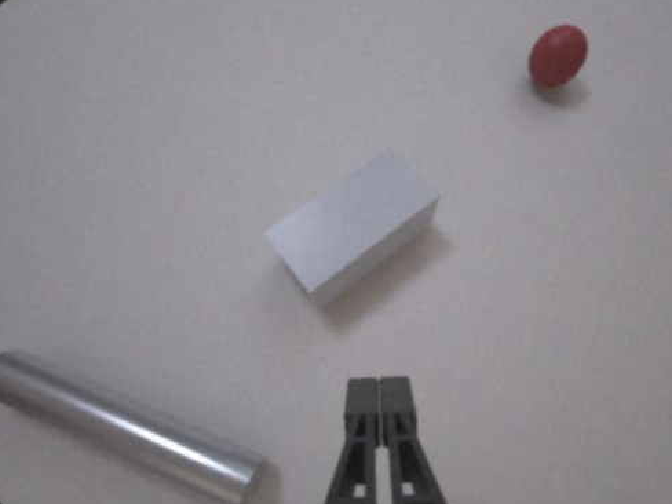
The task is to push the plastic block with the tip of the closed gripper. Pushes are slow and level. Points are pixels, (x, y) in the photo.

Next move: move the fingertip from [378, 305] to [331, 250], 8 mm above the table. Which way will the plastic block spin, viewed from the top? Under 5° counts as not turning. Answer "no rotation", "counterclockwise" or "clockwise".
clockwise
